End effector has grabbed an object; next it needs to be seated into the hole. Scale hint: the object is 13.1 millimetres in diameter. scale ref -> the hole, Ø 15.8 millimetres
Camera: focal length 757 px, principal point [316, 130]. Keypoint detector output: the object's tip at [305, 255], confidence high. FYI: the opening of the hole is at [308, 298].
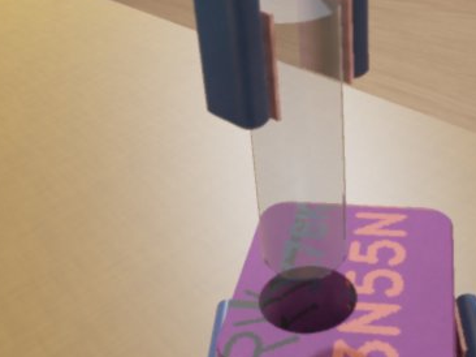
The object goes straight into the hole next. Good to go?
Yes. It's lined up and straight, so guide it straight in.
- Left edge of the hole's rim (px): [258, 301]
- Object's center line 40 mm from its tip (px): [289, 7]
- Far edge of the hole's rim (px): [305, 266]
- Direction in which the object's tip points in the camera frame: [0.04, 0.87, 0.49]
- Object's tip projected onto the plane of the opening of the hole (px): [308, 298]
